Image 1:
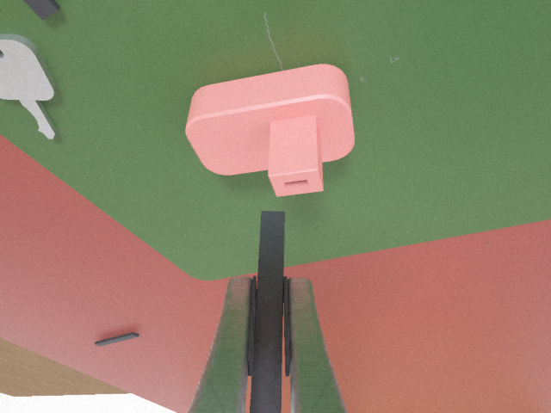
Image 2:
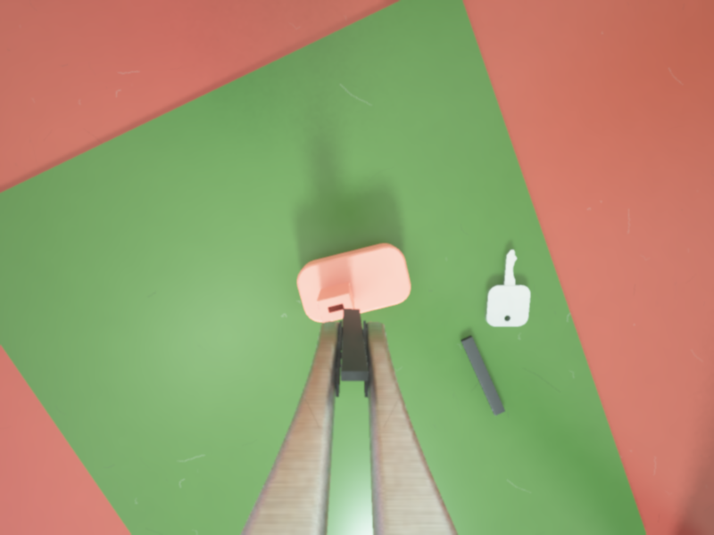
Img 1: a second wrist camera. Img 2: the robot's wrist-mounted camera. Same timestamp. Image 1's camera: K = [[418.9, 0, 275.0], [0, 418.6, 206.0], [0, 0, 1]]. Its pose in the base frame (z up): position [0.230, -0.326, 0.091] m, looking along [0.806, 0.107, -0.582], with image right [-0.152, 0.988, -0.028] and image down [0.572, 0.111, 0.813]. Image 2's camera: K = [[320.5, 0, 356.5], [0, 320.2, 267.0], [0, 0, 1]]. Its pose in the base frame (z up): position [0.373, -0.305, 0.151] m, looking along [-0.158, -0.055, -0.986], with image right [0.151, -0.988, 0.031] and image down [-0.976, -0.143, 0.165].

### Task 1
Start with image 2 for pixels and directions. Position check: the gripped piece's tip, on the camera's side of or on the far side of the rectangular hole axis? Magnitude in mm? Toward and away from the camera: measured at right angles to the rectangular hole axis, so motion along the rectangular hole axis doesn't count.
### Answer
camera's side, 1.8 mm
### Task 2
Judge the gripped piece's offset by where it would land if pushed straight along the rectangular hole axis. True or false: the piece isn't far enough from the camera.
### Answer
True
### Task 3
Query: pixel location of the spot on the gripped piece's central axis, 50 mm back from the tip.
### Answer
x=354, y=366
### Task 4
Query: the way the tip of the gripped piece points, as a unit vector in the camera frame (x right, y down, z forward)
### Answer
[-0.03, -0.16, 0.99]
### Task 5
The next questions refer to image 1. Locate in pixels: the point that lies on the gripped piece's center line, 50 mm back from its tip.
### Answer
x=266, y=391
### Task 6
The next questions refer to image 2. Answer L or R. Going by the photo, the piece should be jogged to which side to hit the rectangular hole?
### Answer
L
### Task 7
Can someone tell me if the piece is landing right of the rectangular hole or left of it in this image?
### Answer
It's landing right of it.
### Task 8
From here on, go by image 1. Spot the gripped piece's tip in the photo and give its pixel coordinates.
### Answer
x=273, y=213
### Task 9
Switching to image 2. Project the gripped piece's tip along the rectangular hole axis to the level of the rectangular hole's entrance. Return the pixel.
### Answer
x=351, y=305
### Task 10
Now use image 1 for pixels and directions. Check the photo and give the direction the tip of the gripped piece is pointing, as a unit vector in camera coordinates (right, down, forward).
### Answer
[0.03, -0.81, 0.58]
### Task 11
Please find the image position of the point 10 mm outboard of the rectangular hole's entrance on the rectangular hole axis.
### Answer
x=296, y=210
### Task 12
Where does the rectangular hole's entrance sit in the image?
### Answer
x=296, y=184
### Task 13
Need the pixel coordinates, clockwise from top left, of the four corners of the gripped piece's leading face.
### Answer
x=261, y=210, x=284, y=211, x=284, y=216, x=261, y=215
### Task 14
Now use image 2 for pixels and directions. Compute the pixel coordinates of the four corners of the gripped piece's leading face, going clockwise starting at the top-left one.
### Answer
x=343, y=308, x=359, y=308, x=359, y=314, x=343, y=314
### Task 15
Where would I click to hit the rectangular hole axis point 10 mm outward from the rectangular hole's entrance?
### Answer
x=335, y=315
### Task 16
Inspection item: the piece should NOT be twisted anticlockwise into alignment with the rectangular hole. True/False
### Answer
False
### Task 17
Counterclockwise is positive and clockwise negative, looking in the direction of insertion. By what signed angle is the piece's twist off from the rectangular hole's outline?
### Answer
-14.9°
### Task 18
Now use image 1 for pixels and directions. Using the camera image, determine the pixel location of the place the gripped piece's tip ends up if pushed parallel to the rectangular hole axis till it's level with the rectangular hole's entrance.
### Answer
x=274, y=186
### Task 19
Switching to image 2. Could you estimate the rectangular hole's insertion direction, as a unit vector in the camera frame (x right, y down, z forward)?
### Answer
[-0.03, -0.16, 0.99]
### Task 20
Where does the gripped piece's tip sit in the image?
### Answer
x=351, y=311
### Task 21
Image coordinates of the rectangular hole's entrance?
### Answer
x=336, y=308
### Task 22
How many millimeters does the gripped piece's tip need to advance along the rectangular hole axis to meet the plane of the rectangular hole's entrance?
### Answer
10.3 mm
